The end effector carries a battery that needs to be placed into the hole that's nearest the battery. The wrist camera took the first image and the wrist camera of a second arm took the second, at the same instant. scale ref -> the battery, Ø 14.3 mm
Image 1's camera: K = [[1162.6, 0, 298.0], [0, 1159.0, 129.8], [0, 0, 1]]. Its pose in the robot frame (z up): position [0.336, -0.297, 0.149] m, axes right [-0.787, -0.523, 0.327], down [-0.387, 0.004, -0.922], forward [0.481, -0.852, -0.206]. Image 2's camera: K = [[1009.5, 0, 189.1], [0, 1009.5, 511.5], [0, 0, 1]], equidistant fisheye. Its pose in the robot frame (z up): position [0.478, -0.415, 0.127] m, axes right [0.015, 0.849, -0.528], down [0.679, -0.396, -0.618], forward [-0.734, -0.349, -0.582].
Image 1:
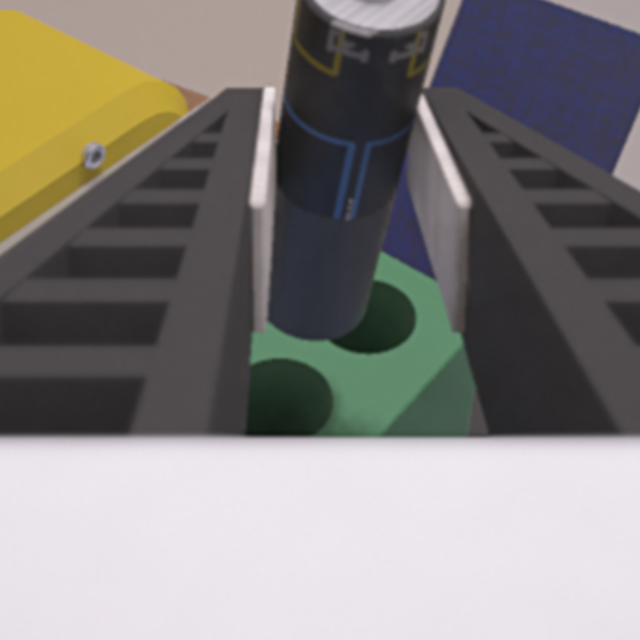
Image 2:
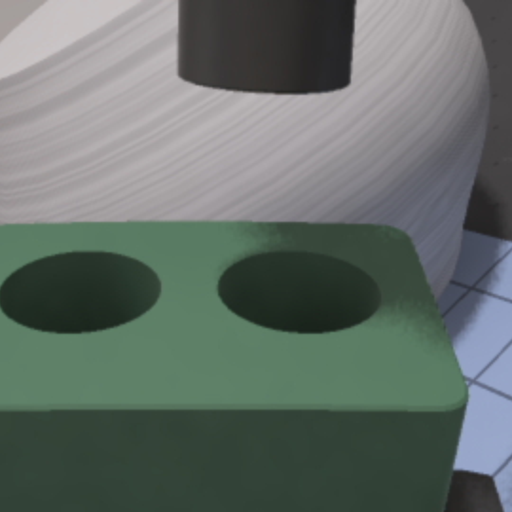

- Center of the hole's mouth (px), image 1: (279, 400)
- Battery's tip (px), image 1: (310, 295)
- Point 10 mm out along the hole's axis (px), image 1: (278, 351)
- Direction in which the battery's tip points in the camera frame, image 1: [-0.11, 0.70, 0.71]
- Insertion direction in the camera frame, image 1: [0.00, 0.78, 0.62]
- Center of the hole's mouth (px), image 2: (299, 289)
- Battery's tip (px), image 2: (263, 81)
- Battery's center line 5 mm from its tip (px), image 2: (266, 22)
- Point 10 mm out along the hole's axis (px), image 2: (306, 189)
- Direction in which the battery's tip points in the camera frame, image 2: [-0.02, 0.83, 0.55]
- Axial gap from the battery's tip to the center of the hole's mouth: 18.9 mm
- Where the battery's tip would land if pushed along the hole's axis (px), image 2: (256, 276)
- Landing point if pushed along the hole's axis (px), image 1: (309, 391)

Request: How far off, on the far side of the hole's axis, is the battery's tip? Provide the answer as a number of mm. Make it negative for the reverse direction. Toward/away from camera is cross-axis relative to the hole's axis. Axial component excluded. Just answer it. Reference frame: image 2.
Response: 2.0

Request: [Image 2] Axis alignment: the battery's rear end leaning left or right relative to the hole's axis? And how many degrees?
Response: 0.3 deg right

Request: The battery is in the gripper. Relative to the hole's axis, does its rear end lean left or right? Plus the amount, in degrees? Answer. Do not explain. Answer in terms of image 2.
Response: 0.3 deg right

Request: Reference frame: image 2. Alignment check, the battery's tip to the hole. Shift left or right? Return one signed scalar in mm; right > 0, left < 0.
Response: 4.0

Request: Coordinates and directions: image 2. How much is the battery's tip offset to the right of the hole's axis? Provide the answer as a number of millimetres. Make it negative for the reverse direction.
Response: -4.0

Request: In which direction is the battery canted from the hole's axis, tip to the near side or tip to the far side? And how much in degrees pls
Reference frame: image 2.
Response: 9.4 deg to the near side

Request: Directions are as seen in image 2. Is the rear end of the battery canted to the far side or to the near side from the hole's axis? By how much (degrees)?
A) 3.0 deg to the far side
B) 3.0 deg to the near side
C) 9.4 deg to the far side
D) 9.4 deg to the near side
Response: C
